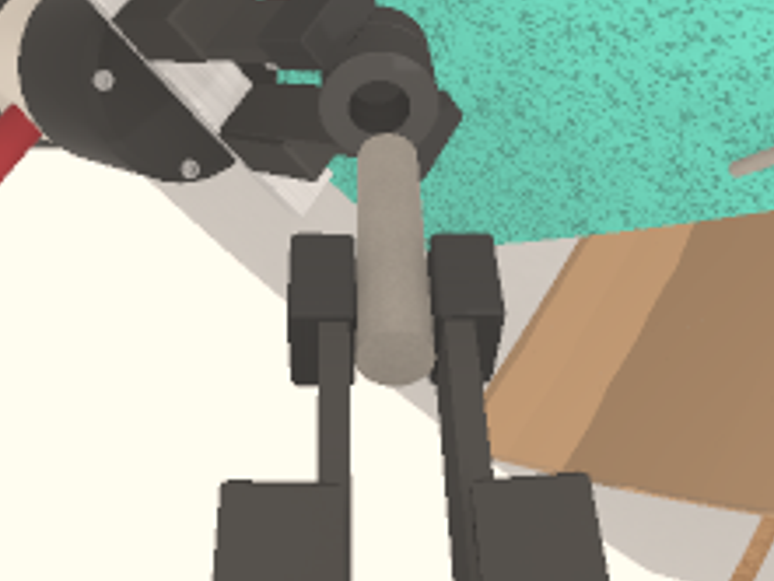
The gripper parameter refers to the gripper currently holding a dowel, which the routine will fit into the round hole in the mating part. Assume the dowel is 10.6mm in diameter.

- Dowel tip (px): [387, 158]
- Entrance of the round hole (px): [379, 107]
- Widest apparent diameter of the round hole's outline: 62 px
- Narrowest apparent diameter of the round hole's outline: 54 px
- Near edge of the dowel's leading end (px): [385, 133]
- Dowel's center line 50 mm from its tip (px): [394, 350]
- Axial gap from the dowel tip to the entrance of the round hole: 10 mm
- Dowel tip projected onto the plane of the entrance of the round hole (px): [385, 130]
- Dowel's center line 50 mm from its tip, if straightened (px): [403, 348]
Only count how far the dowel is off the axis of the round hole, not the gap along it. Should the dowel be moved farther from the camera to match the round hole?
No
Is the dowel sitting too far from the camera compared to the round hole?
Yes
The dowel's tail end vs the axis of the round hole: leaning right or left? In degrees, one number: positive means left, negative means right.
1
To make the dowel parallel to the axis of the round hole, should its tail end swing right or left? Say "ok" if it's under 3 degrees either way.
ok
